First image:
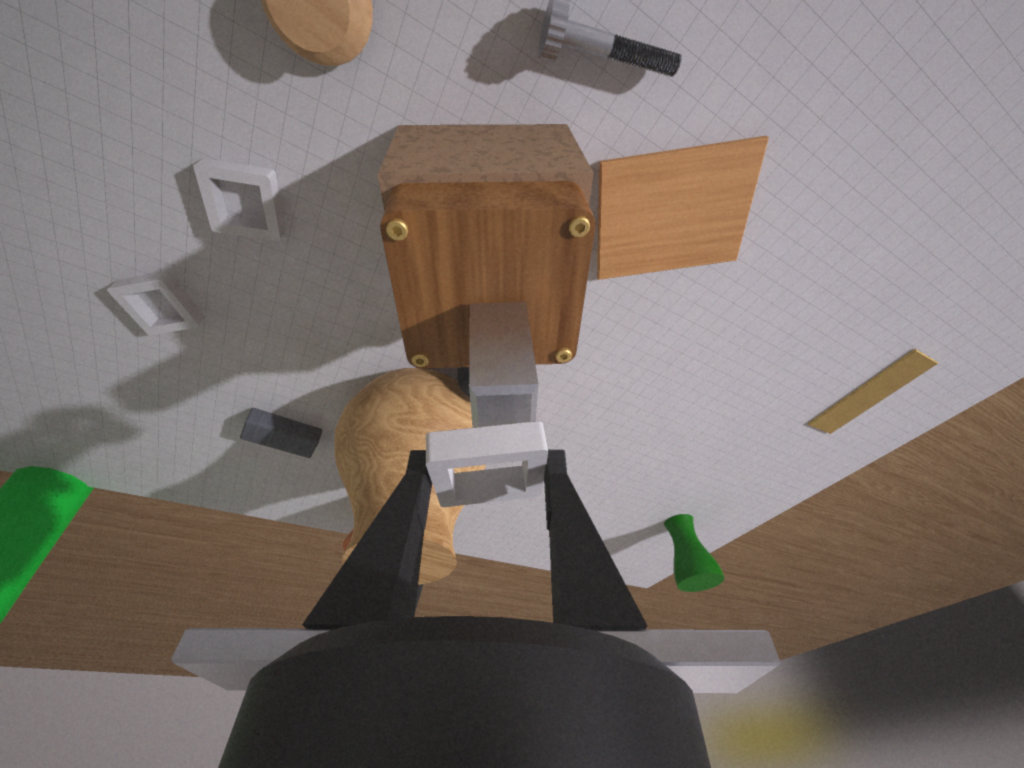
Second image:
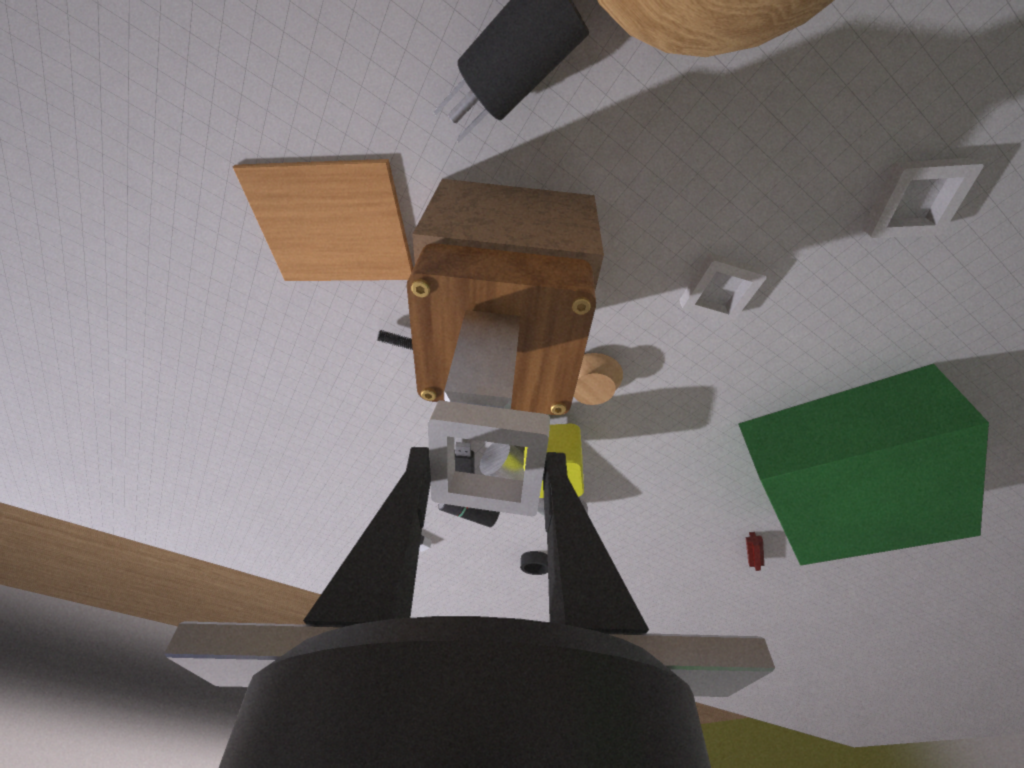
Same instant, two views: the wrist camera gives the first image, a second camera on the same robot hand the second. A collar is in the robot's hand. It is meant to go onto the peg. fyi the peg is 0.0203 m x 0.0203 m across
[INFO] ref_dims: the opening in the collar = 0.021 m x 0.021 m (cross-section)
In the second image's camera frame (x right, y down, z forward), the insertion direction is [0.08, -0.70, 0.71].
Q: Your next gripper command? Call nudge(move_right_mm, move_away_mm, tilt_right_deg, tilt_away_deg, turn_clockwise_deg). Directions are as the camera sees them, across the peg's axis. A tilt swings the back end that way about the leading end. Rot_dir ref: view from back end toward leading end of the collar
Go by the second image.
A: nudge(-5.5, 3.4, 4, 10, 1)

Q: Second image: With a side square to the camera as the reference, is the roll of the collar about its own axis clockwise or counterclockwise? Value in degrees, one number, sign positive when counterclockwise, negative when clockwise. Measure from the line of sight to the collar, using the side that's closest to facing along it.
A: +8
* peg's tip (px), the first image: (504, 413)
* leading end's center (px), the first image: (486, 453)
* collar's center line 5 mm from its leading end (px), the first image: (488, 469)
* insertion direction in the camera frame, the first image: [-0.06, -0.71, 0.70]
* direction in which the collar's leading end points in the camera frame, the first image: [-0.12, -0.81, 0.57]
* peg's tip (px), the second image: (476, 421)
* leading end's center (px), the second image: (490, 449)
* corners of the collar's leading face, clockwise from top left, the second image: (436, 399), (550, 414), (538, 494), (438, 480)
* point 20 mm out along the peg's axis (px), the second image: (467, 475)
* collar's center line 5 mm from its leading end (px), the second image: (487, 461)
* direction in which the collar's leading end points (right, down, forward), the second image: [0.12, -0.56, 0.82]
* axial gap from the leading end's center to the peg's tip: 12.6 mm
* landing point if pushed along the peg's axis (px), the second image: (495, 417)
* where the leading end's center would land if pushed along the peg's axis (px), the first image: (486, 420)
